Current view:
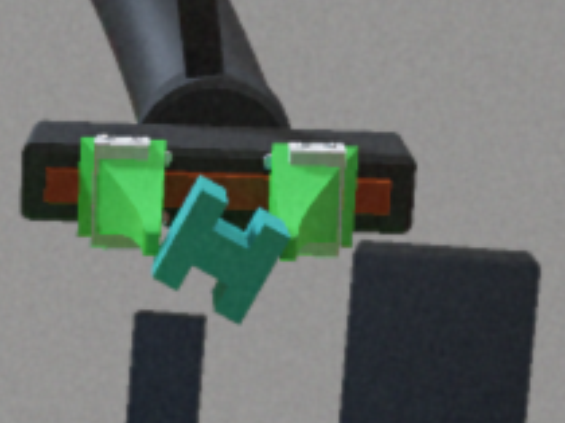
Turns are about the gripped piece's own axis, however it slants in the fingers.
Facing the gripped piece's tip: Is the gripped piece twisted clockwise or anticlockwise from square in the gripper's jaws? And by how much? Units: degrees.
27° clockwise
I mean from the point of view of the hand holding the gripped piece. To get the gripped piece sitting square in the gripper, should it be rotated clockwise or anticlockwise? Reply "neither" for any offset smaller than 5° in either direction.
Clockwise
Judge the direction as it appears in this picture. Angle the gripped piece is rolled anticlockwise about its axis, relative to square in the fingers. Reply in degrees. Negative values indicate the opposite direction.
-27
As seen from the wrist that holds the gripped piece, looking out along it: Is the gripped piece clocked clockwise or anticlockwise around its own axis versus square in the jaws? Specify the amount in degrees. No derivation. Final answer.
27° anticlockwise
